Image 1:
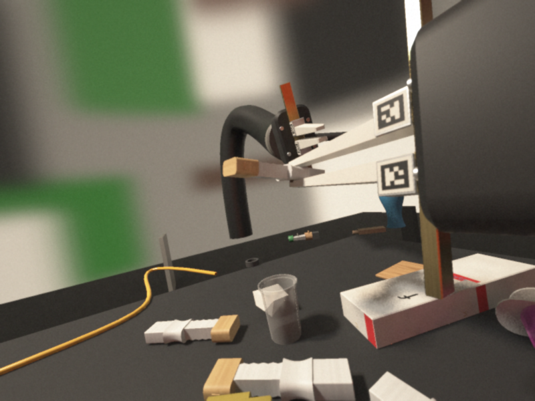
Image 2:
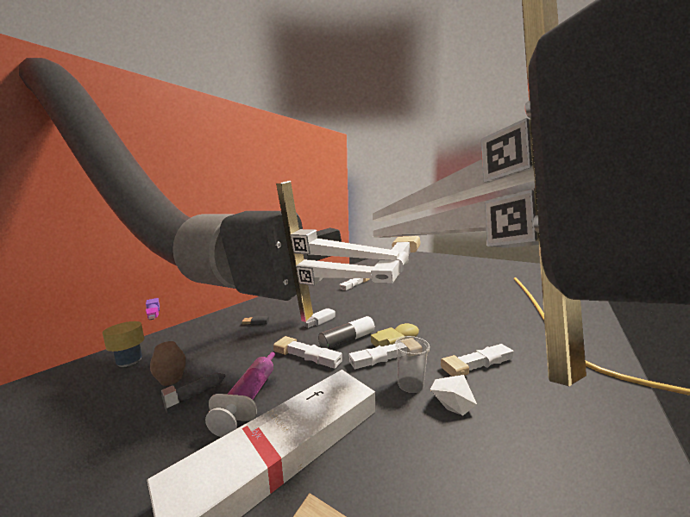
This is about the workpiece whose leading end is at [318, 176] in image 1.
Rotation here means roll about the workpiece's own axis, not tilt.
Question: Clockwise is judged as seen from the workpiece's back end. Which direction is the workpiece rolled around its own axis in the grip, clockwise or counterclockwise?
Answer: Clockwise

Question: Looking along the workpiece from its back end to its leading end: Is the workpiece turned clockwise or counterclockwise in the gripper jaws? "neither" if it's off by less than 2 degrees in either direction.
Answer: Clockwise

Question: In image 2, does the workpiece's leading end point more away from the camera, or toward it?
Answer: Toward

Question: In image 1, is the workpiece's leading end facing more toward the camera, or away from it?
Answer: Away
